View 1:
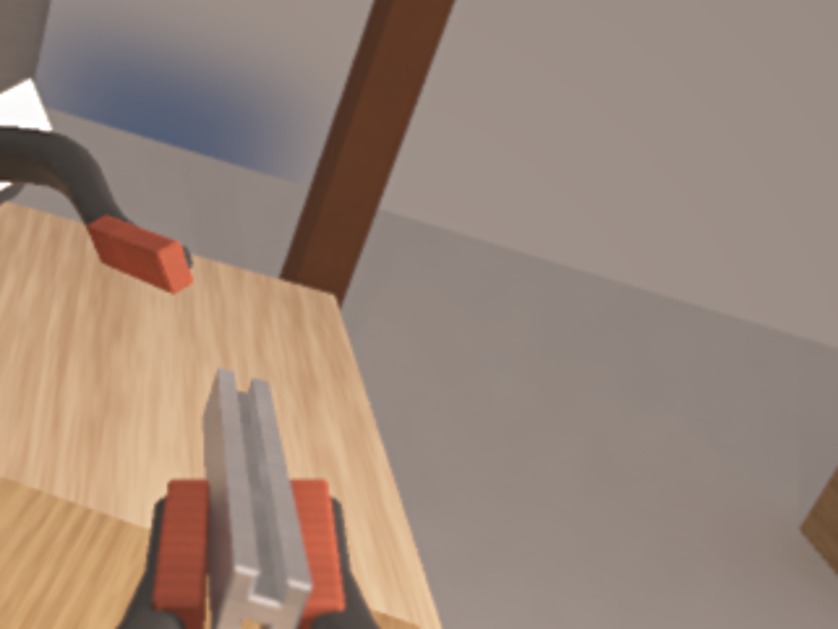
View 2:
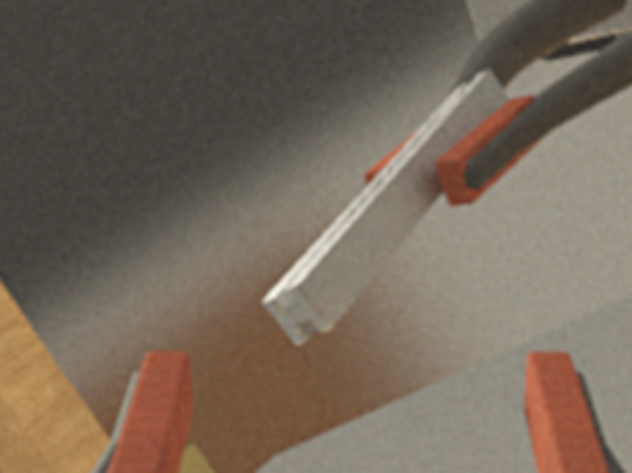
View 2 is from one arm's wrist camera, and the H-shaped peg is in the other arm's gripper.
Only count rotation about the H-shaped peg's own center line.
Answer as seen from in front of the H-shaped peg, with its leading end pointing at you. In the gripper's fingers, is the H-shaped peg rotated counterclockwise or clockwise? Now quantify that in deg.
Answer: counterclockwise, 17°
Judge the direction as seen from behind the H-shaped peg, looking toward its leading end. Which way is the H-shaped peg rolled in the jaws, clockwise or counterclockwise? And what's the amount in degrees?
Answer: clockwise, 17°
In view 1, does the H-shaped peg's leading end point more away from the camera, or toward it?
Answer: away
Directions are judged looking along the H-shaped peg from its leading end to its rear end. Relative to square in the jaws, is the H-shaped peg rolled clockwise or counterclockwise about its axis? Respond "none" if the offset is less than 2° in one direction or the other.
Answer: counterclockwise
